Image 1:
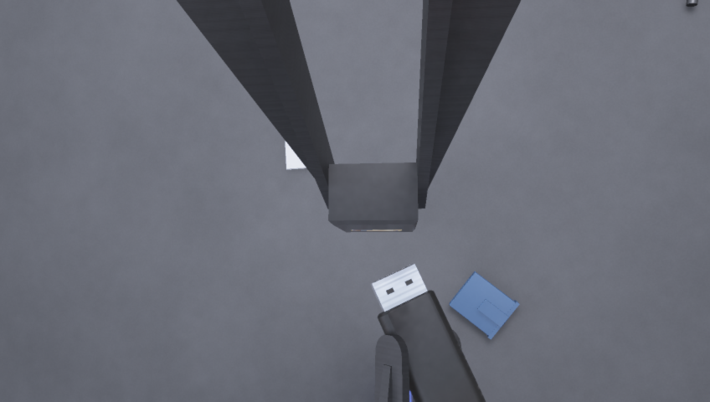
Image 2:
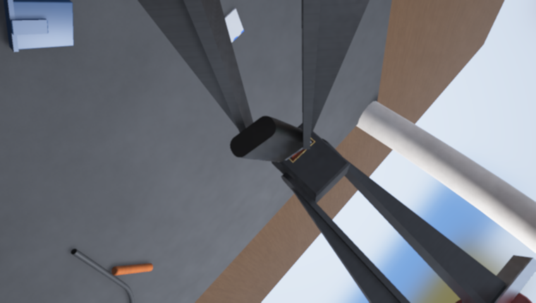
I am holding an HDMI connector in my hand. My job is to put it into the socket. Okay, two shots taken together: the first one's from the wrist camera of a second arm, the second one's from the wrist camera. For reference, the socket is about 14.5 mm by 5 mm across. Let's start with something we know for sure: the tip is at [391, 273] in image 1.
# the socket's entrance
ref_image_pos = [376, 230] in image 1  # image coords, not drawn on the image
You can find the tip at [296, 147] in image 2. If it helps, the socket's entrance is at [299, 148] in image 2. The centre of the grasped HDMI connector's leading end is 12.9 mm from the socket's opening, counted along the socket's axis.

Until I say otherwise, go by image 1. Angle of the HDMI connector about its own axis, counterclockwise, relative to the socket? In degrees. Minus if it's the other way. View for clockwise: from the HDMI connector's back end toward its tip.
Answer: -15
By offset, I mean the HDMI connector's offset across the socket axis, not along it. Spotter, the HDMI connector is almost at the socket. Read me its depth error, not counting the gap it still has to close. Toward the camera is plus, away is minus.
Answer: +2.6 mm
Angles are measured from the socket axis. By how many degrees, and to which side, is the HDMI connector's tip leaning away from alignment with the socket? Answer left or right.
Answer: 25 degrees, left
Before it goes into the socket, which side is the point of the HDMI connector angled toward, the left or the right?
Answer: It's angled toward the left.
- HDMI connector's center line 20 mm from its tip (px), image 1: [421, 338]
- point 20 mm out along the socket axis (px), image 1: [376, 297]
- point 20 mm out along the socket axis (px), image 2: [299, 130]
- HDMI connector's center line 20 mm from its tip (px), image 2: [280, 143]
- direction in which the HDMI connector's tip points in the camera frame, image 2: [0.39, 0.06, 0.92]
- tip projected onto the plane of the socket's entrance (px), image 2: [296, 157]
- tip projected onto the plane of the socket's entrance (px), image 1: [391, 229]
